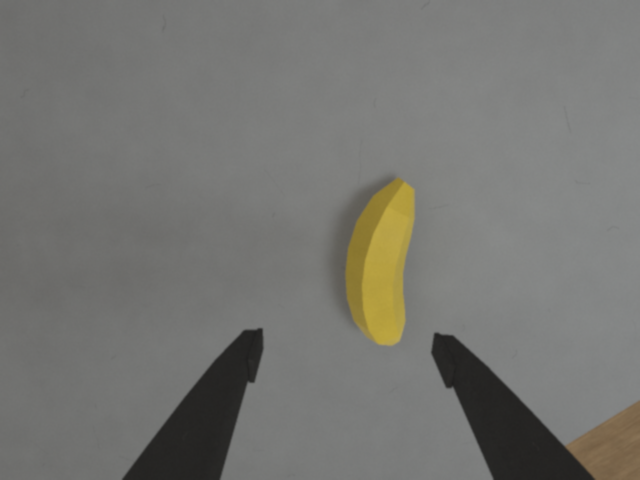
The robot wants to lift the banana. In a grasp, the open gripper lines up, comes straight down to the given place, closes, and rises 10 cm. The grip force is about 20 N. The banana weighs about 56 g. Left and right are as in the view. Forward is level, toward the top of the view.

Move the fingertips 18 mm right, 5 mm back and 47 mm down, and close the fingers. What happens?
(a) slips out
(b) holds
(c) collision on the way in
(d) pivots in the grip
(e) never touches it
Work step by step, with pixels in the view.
Open fingertips: (313, 292) and (441, 295)
Their height above the table: 40 mm
Way in: clear.
Between the pads: nothing. They close 11 mm short of it.
Answer: e

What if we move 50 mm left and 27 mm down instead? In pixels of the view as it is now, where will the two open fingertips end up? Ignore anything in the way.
(166, 301) and (307, 305)

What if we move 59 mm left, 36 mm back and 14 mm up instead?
(113, 434) and (281, 439)

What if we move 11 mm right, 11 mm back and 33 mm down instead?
(297, 316) and (432, 320)

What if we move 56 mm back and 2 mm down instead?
(271, 437) and (417, 442)
